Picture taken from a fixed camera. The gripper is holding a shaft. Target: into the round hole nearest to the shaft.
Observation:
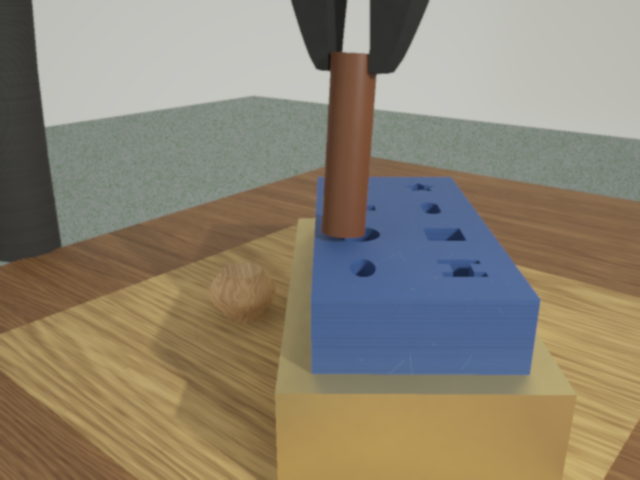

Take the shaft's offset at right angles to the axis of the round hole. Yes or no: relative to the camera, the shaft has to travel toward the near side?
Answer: No

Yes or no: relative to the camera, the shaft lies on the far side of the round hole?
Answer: No

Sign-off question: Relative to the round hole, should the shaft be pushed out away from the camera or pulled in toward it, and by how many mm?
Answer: Out away from the camera, 6.7 mm

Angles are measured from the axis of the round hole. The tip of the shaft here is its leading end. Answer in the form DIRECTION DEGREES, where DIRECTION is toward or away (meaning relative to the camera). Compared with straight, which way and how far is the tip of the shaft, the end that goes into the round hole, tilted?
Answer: toward 6

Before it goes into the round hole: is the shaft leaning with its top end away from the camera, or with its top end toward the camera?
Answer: away

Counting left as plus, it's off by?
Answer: 9.0 mm

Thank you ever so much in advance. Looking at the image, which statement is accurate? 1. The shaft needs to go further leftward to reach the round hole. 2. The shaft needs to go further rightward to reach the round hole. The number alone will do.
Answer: 2

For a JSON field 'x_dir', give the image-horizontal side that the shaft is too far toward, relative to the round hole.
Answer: left

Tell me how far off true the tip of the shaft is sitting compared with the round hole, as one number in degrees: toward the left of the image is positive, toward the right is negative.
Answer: 3°

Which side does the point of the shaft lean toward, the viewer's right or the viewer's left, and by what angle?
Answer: The viewer's left, 3°
